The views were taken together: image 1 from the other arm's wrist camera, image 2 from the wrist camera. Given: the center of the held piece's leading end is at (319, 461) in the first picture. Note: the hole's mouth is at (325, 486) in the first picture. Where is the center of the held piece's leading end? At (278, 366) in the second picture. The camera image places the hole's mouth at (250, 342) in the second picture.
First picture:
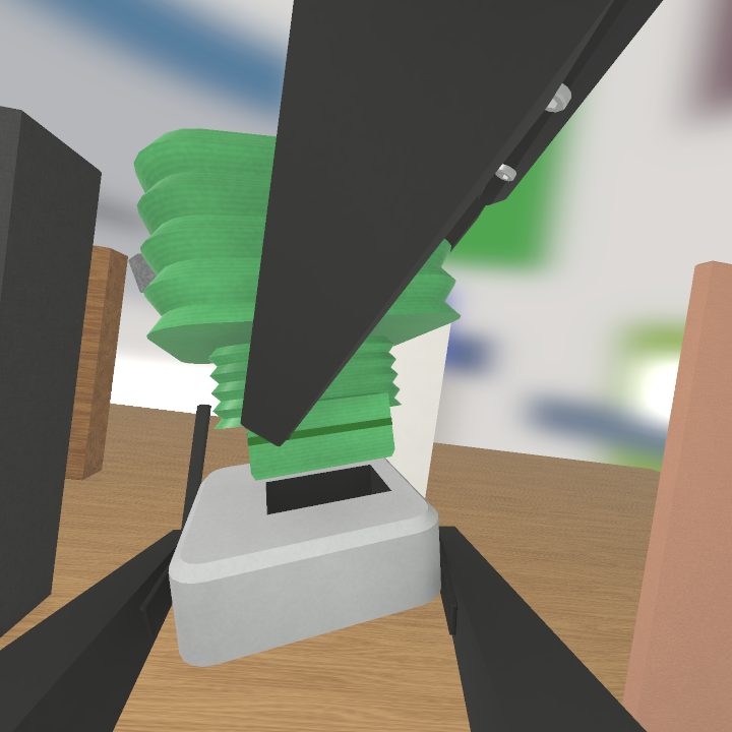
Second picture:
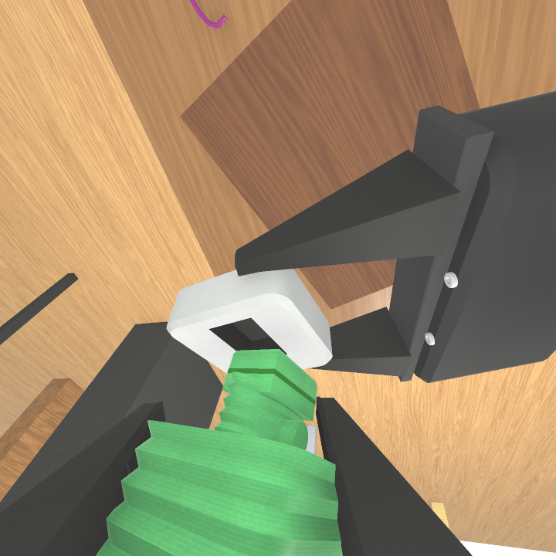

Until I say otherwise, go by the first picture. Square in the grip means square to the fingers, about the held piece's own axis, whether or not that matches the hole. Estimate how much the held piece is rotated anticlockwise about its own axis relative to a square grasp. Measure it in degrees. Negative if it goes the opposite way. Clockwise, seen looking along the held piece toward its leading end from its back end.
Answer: 29
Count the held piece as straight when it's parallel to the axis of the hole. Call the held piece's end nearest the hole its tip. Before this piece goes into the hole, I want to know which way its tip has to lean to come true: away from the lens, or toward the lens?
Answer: Away from the lens
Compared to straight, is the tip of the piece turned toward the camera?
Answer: Yes
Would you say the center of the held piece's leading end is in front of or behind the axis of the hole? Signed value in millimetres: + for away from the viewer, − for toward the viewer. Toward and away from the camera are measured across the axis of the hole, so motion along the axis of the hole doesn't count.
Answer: -10.9
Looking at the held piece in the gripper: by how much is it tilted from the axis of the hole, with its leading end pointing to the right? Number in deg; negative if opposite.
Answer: 1
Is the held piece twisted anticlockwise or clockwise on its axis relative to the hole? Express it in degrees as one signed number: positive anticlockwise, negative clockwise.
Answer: 3
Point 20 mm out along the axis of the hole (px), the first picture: (319, 404)
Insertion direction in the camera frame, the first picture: [0.06, 0.99, 0.12]
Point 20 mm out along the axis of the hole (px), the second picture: (244, 398)
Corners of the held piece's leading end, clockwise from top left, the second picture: (237, 350), (279, 348), (315, 381), (277, 380)
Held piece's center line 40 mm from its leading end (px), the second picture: (245, 522)
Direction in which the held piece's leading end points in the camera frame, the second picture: [0.20, -0.78, 0.59]
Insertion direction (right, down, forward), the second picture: [0.03, -0.74, 0.67]
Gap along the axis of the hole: 10.3 mm
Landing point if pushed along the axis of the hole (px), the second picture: (279, 339)
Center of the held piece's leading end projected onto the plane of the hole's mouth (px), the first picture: (323, 508)
